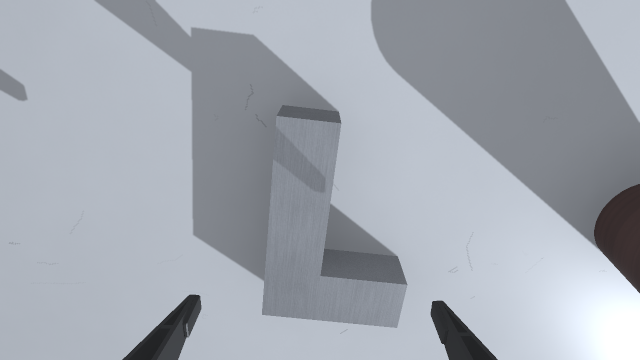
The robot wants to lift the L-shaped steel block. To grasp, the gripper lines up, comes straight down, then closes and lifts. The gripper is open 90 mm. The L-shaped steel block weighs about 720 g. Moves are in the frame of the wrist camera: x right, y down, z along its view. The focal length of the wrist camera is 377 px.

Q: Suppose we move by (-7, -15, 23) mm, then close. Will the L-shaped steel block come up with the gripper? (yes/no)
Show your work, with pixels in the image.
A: Open fingertips: (202, 251) and (401, 256)
Their height above the table: 28 mm
Way in: clear.
Between the pads: nothing. They close 3 mm short of it.
Answer: no

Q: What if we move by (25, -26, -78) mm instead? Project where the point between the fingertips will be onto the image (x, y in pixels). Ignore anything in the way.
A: (445, 302)

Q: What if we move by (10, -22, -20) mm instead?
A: (346, 259)

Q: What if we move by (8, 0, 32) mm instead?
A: (333, 282)

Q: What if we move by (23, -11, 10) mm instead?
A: (370, 269)

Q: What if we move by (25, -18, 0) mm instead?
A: (379, 258)
